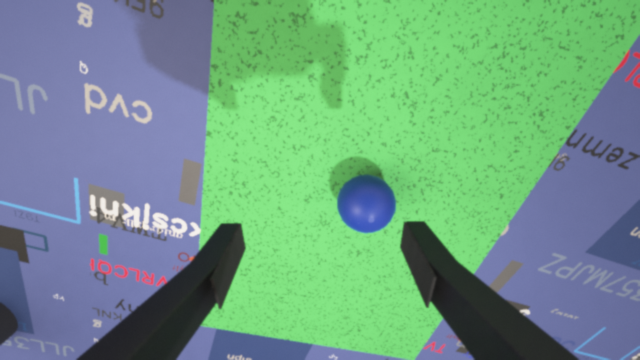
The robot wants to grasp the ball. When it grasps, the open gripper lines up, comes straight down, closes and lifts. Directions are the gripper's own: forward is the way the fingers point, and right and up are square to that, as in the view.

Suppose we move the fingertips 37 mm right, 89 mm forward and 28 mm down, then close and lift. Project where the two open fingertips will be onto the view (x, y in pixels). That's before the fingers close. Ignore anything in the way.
(329, 192) and (410, 191)

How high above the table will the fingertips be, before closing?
20 mm

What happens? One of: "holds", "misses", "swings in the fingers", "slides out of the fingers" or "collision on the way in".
holds

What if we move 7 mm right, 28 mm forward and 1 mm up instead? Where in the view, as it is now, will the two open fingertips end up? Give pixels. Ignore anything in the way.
(272, 198) and (398, 197)
